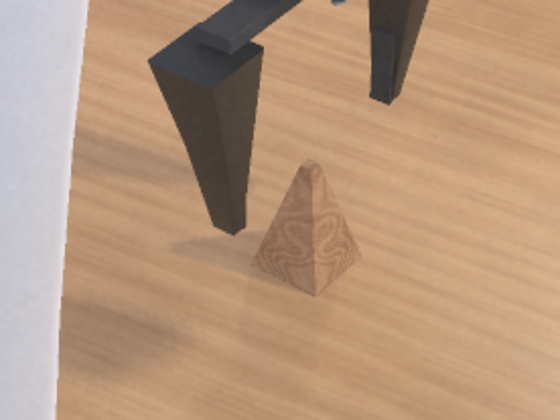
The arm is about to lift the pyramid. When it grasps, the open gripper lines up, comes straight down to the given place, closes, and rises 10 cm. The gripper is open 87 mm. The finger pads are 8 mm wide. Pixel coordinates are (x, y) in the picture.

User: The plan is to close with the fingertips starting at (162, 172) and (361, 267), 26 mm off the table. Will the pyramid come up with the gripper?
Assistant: No
